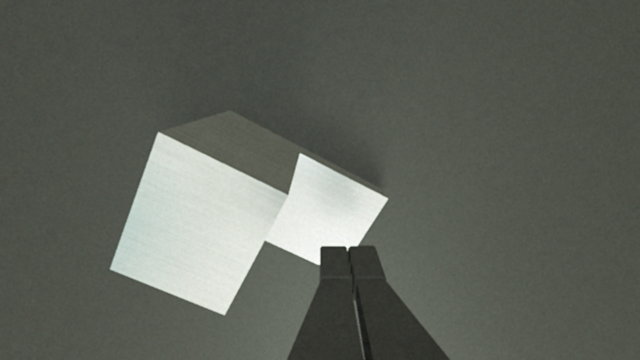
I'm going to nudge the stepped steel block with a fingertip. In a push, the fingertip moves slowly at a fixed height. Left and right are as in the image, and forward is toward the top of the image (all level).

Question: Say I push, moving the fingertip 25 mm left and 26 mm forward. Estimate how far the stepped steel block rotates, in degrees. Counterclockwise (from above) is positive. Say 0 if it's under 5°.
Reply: 20

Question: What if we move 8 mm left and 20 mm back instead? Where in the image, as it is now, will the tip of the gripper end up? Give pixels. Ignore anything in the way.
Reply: (325, 303)

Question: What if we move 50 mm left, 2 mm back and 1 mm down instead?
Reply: (206, 259)
